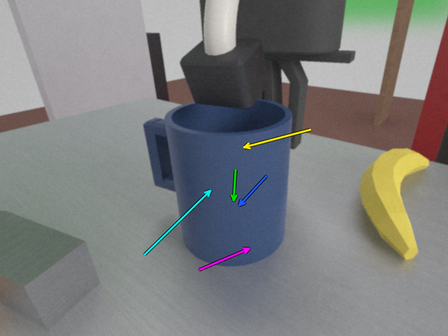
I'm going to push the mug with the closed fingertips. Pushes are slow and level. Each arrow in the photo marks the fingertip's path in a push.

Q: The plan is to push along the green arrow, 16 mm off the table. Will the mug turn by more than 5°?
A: Yes
